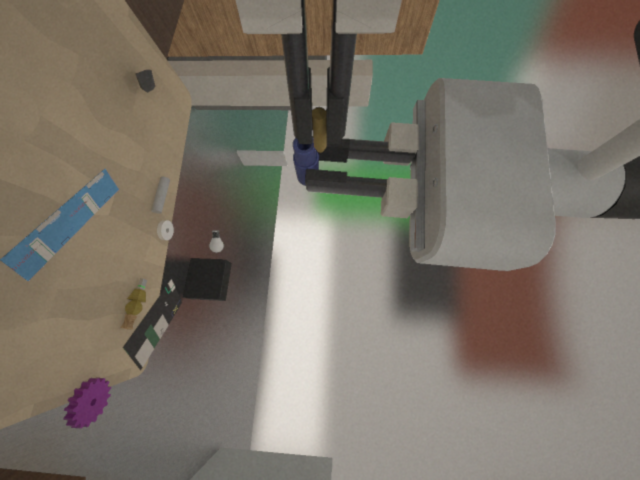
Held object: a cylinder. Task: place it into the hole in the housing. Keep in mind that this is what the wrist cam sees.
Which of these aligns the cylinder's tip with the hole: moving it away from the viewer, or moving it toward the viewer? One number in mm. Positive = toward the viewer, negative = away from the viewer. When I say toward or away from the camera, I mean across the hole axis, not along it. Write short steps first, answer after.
Tip at [320, 149], hole at [303, 143]
Gap along the axis ≈ 2.8 mm
Pushed straight in, it lands at [320, 151]
Its miss has a component of 9.6 px toward the viewer
Scale that way ≈ 1.56 px/mm
Offset = 9.6 / 1.56 = 6.2 mm
Final answer: -6.2
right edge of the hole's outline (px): [310, 143]
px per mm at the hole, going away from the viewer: 1.5
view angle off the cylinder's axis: 32°
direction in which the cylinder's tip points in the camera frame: [0.02, 0.23, 0.97]
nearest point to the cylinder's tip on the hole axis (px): [303, 140]
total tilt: 0°
